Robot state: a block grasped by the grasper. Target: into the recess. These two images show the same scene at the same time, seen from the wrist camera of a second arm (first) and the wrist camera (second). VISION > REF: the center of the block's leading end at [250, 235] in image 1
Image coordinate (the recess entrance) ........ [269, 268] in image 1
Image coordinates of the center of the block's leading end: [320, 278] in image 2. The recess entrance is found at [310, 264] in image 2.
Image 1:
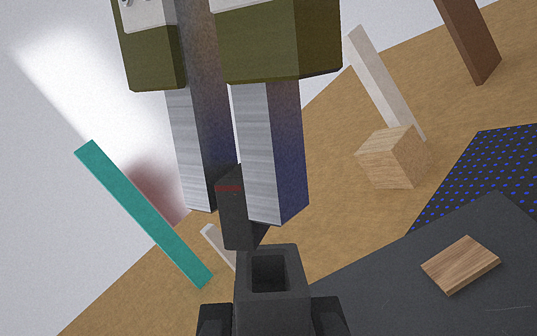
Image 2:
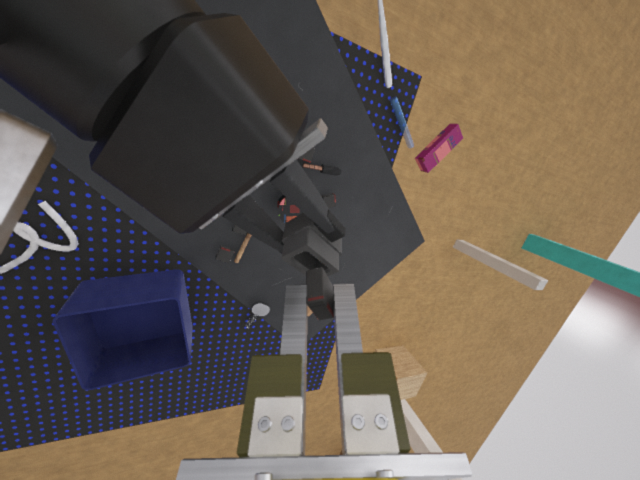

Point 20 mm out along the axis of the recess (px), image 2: [307, 294]
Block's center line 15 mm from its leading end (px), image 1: [244, 189]
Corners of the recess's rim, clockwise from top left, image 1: [250, 252], [283, 250], [291, 287], [252, 290]
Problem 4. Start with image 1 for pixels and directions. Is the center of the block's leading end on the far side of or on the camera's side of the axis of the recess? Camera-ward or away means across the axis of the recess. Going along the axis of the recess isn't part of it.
Far side
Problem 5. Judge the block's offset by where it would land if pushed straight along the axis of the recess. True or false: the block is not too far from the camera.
False
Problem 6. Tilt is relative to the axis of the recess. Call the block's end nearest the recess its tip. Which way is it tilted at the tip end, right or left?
right
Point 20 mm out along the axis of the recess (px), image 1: [267, 207]
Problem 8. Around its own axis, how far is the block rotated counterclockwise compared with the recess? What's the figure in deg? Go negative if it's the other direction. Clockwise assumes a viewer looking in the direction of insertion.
-20
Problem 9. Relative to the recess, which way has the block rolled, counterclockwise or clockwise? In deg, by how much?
20 degrees clockwise
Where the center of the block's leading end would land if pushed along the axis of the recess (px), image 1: [251, 263]
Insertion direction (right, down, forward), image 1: [0.02, 0.96, 0.28]
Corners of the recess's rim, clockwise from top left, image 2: [291, 259], [305, 252], [328, 270], [314, 276]
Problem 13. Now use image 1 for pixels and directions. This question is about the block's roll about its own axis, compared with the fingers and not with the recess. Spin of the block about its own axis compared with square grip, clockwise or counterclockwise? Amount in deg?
18 degrees counterclockwise
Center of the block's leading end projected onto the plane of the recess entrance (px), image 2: [320, 264]
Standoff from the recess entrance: 9.7 mm
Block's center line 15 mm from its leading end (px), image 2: [320, 301]
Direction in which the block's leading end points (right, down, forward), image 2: [-0.02, -0.71, 0.70]
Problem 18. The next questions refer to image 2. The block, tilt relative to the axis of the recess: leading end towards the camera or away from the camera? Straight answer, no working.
Away
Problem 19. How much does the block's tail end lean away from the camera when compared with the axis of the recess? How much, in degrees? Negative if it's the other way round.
-3
